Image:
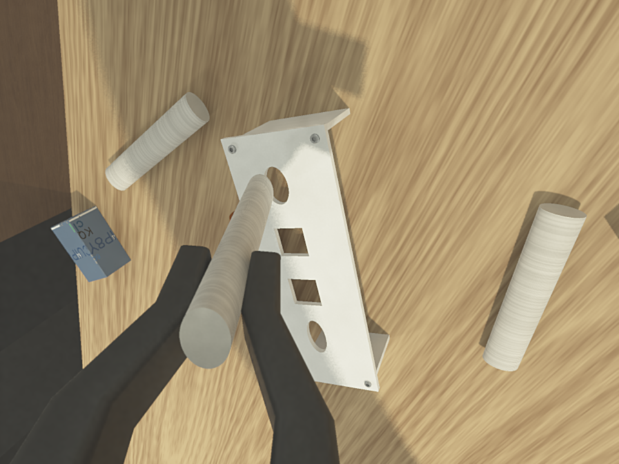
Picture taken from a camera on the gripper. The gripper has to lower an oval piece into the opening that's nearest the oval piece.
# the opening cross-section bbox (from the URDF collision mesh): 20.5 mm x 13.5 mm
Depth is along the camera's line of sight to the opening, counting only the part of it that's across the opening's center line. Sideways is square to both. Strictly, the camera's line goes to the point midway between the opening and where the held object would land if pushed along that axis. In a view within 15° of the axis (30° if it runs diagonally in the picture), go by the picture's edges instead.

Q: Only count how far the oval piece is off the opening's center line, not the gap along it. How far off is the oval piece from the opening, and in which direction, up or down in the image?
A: 2.0 mm up
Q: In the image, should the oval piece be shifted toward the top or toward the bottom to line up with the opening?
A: Toward the bottom
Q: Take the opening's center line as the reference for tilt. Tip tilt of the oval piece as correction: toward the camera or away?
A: As correction, the tip should be tilted 19° toward the camera.
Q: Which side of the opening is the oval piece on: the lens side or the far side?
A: the far side
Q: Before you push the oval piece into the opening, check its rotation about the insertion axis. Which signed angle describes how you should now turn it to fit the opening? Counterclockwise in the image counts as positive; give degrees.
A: +17°
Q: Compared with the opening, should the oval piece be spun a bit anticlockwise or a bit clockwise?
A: anticlockwise
